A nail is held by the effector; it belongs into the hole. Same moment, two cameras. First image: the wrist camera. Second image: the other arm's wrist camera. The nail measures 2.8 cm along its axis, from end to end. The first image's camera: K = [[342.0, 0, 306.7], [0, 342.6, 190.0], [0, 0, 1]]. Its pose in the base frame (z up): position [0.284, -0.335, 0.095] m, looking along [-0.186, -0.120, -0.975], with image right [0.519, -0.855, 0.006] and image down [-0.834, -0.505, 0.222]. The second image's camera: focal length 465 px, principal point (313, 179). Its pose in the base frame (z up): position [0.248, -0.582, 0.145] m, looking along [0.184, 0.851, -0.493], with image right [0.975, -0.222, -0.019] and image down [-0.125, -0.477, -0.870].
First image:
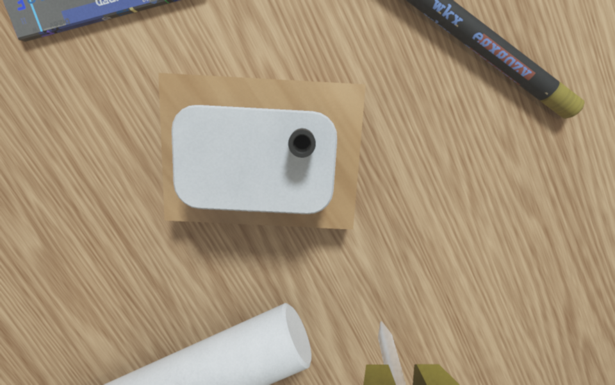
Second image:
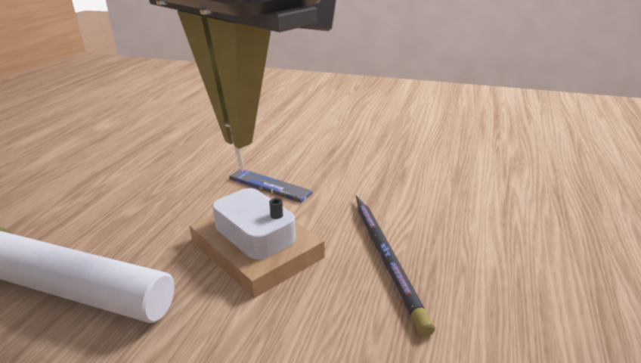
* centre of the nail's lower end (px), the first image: (381, 322)
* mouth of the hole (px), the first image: (301, 143)
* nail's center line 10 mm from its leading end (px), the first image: (391, 360)
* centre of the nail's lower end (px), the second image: (242, 172)
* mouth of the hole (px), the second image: (275, 201)
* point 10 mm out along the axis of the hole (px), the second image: (274, 187)
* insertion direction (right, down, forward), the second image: [0.02, 0.87, 0.49]
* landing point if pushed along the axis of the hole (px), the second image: (249, 235)
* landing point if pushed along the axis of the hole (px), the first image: (354, 247)

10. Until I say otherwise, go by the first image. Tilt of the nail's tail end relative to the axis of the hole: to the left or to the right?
left

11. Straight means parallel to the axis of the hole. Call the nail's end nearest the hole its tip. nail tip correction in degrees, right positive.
-2

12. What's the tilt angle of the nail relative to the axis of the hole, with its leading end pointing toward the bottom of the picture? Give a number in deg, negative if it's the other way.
-6

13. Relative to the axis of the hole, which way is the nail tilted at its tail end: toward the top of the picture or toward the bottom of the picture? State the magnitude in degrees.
down, 6 deg

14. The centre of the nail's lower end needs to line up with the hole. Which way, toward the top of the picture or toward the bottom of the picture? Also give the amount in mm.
up, 33 mm

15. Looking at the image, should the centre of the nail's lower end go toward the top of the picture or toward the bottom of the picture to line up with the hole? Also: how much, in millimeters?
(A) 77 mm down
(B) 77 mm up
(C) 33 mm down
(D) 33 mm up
D

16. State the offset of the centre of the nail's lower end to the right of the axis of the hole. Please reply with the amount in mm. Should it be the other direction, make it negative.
16

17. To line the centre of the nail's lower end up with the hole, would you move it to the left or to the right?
left

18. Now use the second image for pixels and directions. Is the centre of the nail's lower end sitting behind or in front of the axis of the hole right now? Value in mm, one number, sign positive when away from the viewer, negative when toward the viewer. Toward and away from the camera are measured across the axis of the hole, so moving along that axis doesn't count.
-33

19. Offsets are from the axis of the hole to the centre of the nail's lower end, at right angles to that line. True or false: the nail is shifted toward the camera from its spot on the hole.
True
